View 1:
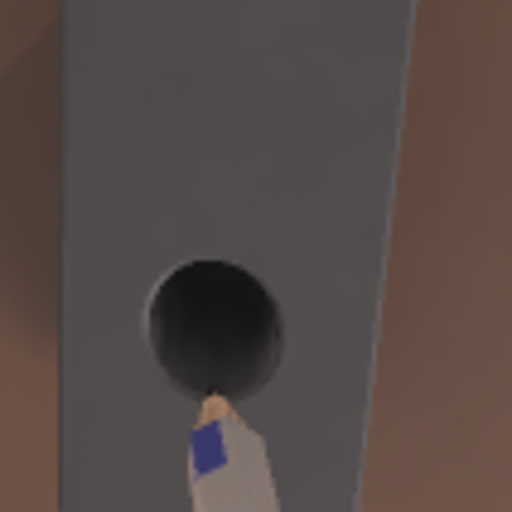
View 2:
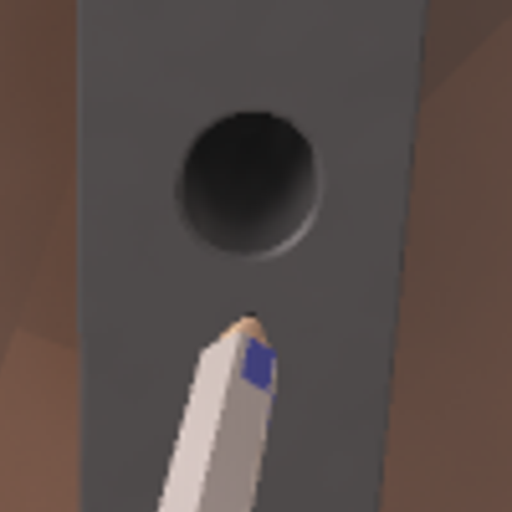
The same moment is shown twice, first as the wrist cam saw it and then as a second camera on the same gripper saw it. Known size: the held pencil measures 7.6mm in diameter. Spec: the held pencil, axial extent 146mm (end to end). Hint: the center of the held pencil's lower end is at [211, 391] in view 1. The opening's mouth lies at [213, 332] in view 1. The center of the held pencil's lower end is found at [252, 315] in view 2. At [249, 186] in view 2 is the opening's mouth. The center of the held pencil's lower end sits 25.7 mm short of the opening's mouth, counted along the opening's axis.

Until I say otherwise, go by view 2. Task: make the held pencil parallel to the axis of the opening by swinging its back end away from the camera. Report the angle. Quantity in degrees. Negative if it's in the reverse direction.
3
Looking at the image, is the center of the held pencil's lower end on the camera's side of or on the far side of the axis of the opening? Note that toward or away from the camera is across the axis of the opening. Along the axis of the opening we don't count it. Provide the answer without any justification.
Far side
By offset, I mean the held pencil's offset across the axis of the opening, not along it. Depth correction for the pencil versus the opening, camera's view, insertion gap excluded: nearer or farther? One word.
nearer
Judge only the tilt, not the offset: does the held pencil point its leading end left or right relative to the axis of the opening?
Right
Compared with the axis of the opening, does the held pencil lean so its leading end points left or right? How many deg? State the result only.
Right, 7 degrees
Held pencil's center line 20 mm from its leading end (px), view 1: [230, 482]
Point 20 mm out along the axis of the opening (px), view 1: [205, 402]
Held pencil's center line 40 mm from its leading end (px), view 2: [210, 493]
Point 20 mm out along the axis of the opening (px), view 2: [258, 258]
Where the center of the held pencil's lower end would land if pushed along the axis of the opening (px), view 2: [240, 219]
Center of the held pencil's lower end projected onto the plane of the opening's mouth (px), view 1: [222, 301]
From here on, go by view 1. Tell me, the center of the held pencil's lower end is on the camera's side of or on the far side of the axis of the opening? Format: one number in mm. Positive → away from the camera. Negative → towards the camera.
-3
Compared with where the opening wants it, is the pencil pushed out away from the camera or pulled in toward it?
Pulled in
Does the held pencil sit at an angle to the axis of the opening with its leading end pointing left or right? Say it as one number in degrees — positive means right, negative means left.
-8
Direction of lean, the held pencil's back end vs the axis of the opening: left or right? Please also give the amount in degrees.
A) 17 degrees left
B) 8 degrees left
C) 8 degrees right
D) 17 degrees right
C
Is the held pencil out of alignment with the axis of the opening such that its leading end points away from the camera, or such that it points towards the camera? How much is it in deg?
Towards, 1 degree
